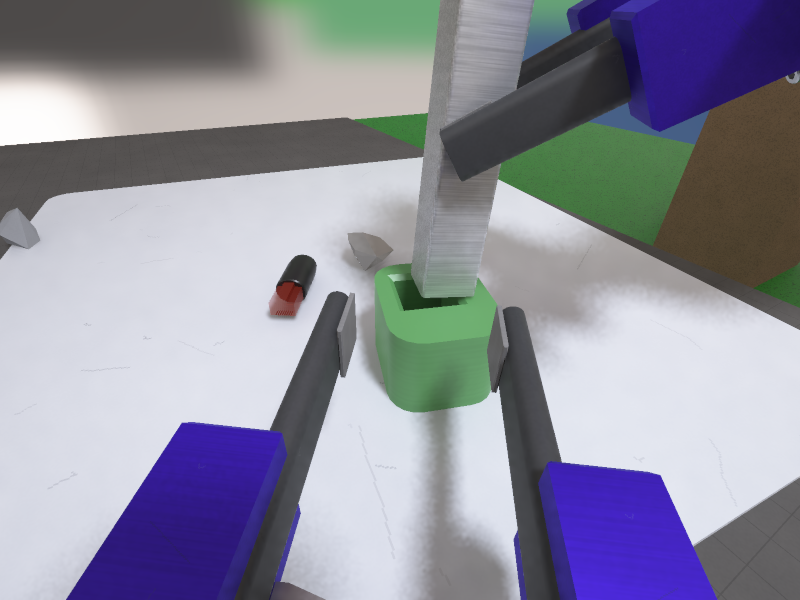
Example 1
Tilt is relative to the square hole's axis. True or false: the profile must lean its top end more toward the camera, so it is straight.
True

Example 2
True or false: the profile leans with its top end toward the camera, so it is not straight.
False

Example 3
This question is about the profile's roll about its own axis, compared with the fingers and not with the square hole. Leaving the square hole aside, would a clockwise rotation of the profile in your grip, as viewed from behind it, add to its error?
No

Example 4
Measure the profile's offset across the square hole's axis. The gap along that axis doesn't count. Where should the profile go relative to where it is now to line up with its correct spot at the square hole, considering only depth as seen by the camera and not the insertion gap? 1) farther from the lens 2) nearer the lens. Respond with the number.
2

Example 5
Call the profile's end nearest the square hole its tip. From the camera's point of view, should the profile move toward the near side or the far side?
Toward the near side.

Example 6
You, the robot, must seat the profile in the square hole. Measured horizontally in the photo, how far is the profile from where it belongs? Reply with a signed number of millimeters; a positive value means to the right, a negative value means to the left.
+6 mm

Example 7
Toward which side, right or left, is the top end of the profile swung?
right

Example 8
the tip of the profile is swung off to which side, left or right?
left
